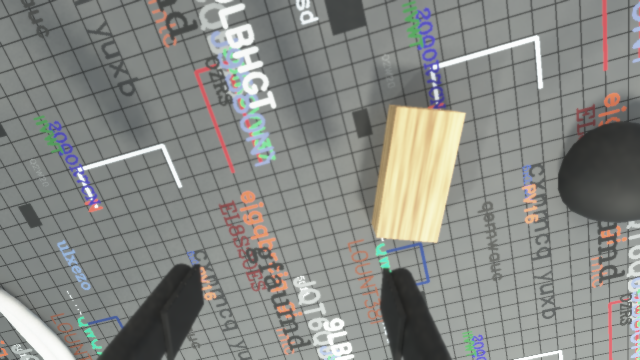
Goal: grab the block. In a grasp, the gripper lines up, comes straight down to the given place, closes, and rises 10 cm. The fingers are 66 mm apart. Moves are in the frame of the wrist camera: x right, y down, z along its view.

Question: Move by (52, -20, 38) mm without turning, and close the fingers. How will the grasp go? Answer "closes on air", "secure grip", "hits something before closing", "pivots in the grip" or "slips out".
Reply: secure grip
